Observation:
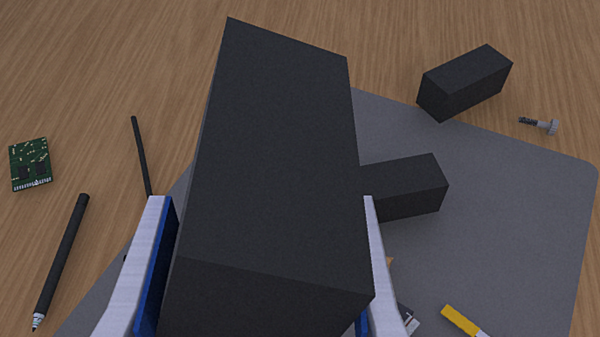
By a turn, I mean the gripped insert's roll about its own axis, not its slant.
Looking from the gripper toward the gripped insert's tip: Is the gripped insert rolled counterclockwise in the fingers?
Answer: no

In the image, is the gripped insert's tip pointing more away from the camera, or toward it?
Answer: away

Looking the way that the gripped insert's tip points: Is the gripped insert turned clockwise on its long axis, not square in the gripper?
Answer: yes

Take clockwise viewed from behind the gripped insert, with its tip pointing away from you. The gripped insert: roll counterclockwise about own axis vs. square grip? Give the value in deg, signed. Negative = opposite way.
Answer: -20
